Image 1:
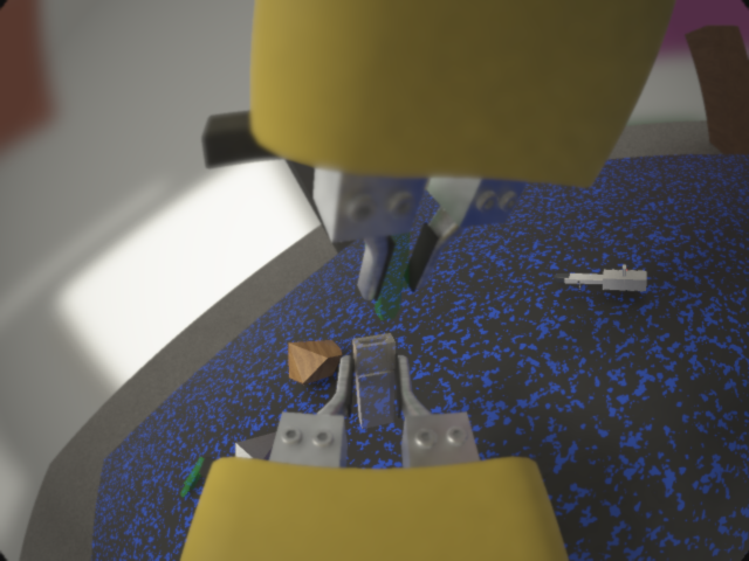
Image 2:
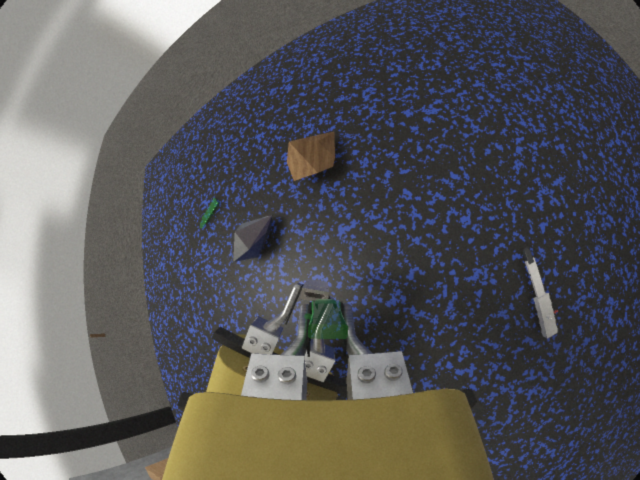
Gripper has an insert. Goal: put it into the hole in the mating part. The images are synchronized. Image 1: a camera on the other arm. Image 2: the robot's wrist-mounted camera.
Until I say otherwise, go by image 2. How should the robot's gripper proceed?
Tilt the insert's back end 3 degrees toward the top of the picture, pivoting on its leading end. Turn it 8 degrees clockwise, as seen from its back end. Move the insert 5.3 mm left and 0.7 mm toward the top of the picture. Then guide it straight in.
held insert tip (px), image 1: (388, 318)
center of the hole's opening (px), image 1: (373, 340)
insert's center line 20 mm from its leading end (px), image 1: (390, 262)
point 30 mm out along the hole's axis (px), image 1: (371, 256)
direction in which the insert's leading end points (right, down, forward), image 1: [-0.01, 0.91, 0.41]
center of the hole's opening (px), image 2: (314, 295)
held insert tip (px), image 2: (325, 299)
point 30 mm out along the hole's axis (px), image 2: (311, 309)
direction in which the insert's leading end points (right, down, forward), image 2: [0.00, 0.01, 1.00]
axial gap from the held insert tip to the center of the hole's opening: 7.6 mm
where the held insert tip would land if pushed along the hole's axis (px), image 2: (325, 297)
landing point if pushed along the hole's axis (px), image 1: (388, 337)
